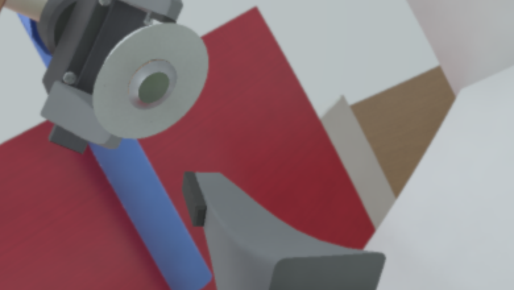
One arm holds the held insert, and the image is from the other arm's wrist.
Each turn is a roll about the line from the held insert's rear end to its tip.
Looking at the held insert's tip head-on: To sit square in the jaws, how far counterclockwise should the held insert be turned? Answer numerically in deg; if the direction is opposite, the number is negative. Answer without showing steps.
+20

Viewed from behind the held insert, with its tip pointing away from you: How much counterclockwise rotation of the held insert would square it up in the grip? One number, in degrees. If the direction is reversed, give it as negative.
-20
